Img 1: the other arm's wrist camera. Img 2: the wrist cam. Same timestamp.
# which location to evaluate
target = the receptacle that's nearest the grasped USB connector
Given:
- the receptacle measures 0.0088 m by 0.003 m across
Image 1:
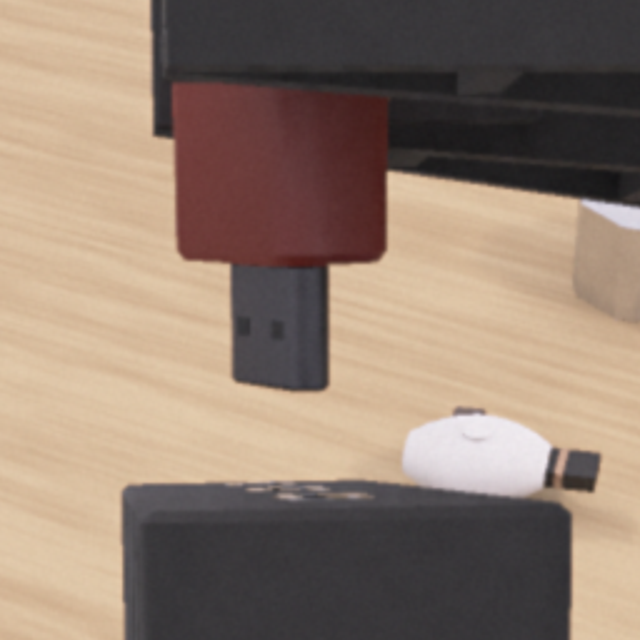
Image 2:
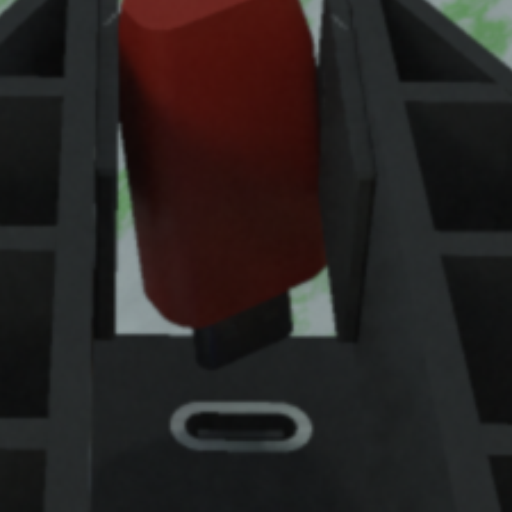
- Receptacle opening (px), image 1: (322, 496)
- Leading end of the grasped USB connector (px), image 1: (279, 386)
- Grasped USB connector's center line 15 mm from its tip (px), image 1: (277, 112)
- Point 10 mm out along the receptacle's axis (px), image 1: (320, 319)
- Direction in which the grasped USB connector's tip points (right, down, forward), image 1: [0.02, 0.96, 0.28]
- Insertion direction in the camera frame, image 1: [0.02, 0.99, 0.15]
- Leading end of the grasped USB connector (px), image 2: (245, 346)
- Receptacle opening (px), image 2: (240, 426)
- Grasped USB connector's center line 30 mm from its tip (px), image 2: (209, 22)
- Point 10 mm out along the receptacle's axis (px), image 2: (247, 331)
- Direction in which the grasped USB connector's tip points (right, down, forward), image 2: [0.12, 0.82, 0.56]
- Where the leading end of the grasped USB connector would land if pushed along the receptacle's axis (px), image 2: (241, 405)
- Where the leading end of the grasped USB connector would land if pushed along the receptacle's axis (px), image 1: (280, 497)
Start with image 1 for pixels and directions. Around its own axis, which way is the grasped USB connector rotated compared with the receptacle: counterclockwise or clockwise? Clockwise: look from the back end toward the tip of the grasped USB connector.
Counterclockwise
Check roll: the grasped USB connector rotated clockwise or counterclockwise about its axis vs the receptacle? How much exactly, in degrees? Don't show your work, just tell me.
Counterclockwise, 27°
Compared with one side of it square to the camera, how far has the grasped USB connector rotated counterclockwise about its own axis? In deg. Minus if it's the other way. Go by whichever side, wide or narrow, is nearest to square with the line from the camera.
32
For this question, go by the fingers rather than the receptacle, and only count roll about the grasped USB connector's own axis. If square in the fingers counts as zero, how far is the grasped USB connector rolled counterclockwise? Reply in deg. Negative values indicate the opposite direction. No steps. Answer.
27
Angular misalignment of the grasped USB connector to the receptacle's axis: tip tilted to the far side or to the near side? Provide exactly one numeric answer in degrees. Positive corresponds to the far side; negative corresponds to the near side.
8
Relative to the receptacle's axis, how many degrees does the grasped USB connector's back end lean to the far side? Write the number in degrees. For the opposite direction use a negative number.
-8
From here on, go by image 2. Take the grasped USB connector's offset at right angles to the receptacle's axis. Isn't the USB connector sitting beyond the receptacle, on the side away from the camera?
Yes
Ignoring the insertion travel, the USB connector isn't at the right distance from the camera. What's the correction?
Bring it closer to the camera.
